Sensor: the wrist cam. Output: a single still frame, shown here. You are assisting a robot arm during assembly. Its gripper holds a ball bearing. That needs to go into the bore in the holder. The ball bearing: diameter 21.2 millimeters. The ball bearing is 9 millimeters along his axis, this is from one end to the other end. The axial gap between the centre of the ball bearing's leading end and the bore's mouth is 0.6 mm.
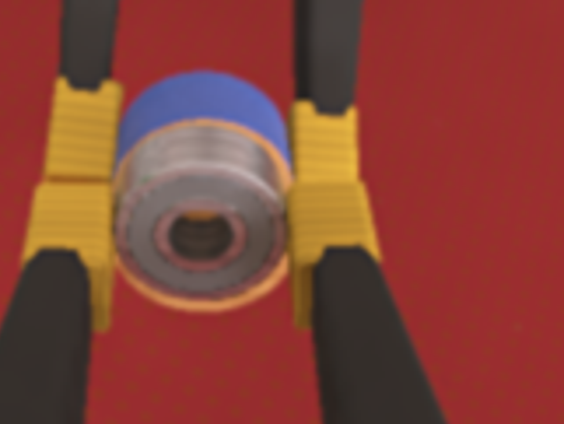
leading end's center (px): (200, 194)
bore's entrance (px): (204, 238)
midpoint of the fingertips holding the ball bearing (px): (200, 217)
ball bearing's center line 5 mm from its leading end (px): (200, 216)
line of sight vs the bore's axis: 35 deg
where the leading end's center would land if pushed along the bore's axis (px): (200, 191)
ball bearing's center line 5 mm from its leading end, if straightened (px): (200, 216)

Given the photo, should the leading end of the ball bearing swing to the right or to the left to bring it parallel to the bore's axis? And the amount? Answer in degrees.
0 deg

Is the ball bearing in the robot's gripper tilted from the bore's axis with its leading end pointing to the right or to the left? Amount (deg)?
0 deg

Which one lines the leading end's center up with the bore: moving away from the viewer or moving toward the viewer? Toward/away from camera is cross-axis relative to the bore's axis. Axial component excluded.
away

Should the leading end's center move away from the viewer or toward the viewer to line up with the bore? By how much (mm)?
away, 7.4 mm

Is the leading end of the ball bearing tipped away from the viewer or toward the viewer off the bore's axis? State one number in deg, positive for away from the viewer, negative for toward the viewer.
-1
